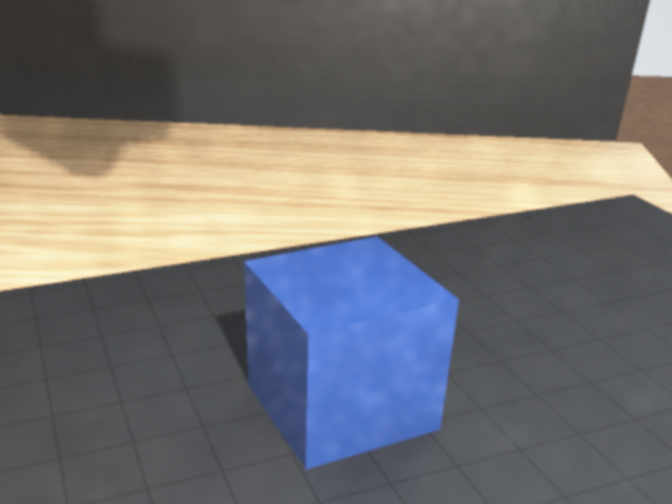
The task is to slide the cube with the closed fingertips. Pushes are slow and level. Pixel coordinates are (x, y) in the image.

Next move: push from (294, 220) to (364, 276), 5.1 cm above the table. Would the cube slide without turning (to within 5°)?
No.

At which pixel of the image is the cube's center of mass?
(343, 346)

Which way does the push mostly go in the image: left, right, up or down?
right
